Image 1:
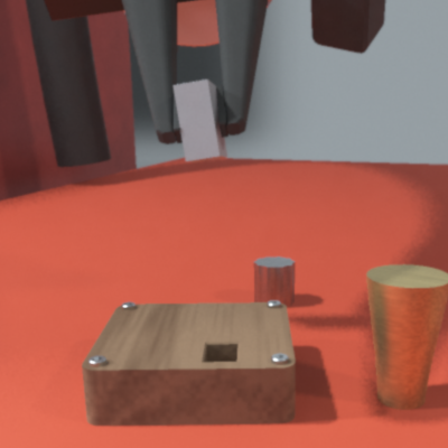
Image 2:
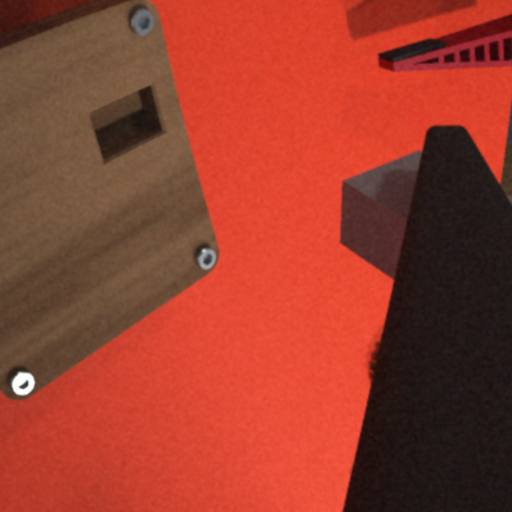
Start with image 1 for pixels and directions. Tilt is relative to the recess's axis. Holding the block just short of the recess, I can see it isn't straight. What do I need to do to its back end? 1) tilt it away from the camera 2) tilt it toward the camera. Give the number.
2
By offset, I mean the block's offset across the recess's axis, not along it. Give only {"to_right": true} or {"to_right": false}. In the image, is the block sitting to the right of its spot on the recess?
{"to_right": false}
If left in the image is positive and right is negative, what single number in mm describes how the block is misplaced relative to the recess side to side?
+3.0 mm
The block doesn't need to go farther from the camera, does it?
Yes, it does.
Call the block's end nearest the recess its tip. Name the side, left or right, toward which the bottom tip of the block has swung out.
right
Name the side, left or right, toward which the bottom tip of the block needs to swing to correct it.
left
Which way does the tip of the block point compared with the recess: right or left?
Right
